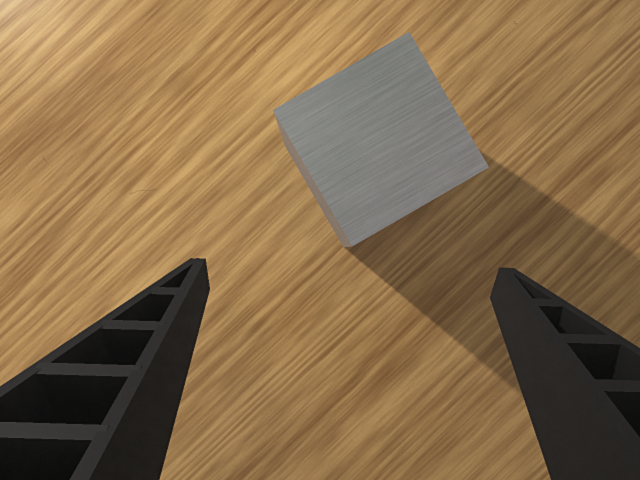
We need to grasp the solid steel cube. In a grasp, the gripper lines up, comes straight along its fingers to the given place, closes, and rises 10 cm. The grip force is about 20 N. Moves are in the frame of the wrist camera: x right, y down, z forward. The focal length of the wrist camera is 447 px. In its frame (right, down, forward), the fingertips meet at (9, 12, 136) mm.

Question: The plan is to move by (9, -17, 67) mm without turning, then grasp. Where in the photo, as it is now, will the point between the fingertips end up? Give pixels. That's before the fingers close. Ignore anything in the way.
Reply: (360, 229)

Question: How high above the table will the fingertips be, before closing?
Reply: 21 mm

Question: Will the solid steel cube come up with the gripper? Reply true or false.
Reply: false

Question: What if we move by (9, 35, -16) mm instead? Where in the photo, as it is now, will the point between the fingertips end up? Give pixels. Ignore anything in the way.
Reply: (388, 414)

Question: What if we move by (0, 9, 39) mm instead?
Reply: (344, 294)

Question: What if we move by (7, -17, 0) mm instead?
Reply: (374, 223)

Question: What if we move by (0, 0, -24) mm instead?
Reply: (357, 286)
